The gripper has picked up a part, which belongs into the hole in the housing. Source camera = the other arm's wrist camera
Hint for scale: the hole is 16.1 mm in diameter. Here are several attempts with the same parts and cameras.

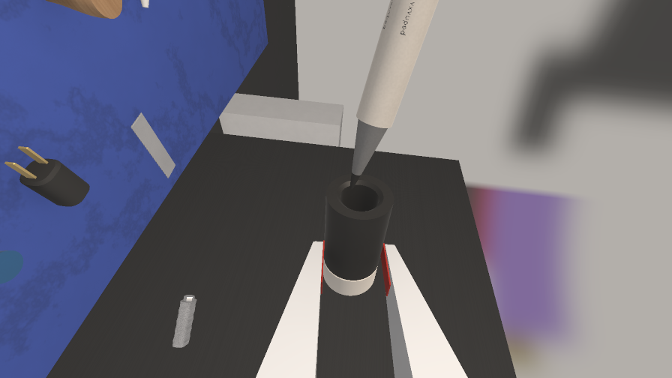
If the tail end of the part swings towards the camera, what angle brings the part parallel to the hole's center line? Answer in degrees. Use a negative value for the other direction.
11
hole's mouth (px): [360, 194]

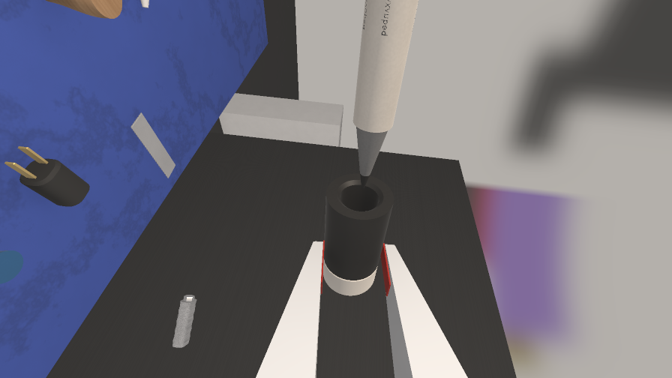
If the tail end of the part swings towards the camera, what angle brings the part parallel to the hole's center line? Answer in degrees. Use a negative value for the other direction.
-1
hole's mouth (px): [360, 194]

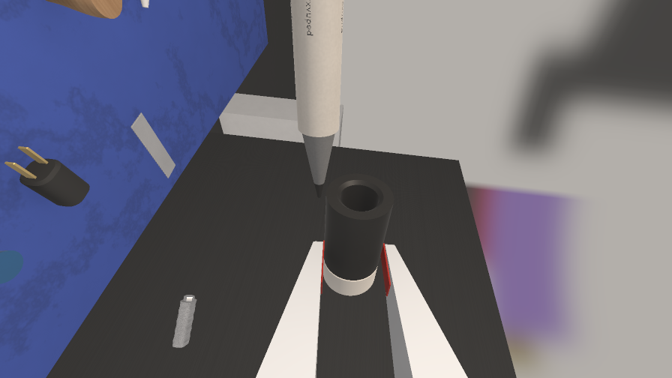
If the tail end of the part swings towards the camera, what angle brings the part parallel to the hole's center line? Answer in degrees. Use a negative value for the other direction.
3
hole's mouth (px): [360, 194]

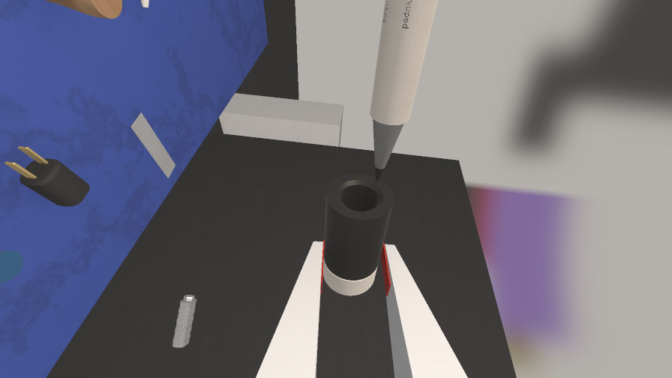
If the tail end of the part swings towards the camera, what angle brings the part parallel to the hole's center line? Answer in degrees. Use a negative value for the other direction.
-2
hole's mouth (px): [360, 194]

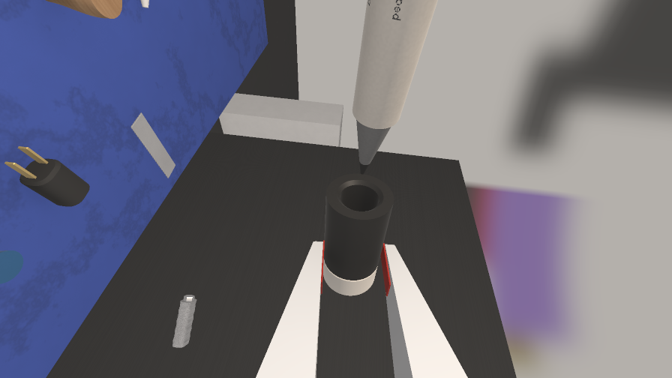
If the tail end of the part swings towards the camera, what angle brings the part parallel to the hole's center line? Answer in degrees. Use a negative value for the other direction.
-16
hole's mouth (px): [360, 194]

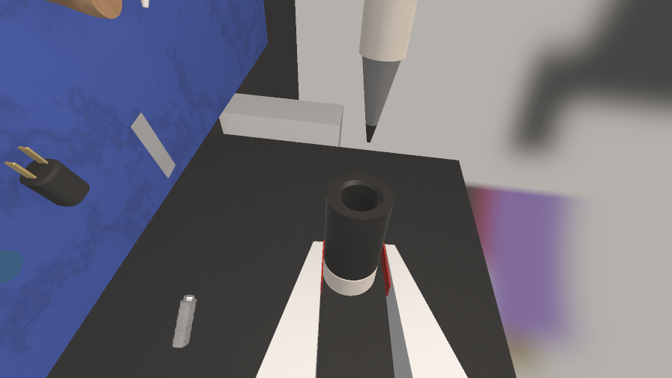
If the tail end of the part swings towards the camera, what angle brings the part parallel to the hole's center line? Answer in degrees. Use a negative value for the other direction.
0
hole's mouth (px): [360, 194]

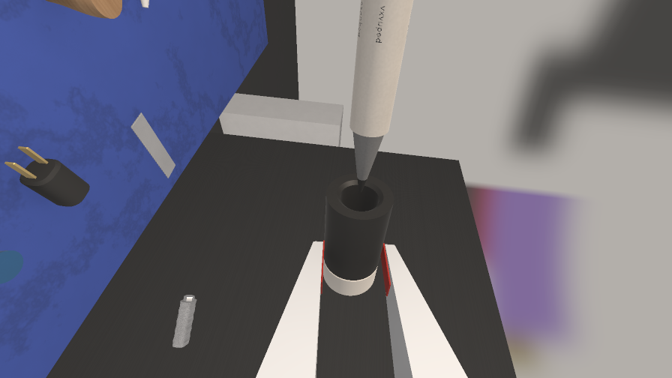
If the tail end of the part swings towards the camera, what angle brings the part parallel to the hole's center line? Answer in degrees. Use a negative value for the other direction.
0
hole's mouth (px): [360, 194]

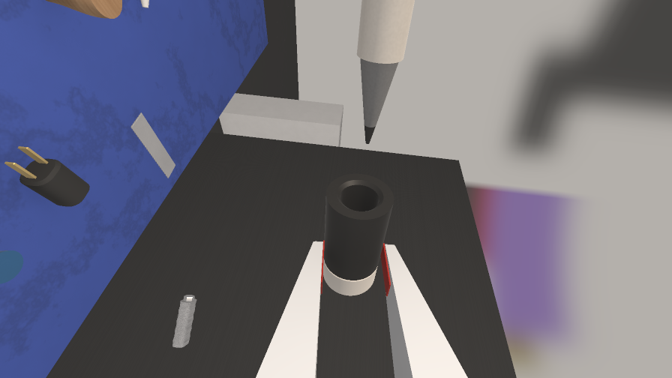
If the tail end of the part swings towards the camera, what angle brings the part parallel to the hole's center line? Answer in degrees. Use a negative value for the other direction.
0
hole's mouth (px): [360, 194]
